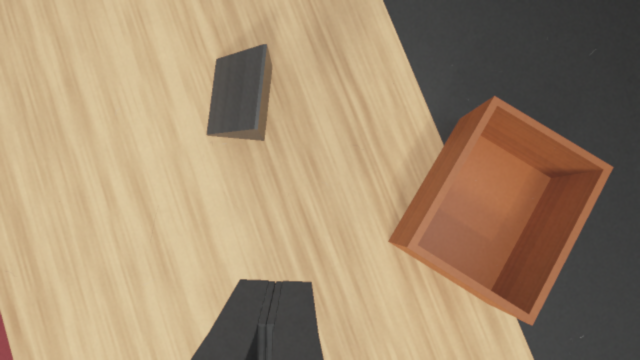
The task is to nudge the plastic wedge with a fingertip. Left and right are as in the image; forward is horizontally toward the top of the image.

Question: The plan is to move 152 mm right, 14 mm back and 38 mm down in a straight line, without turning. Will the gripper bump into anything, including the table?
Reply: No
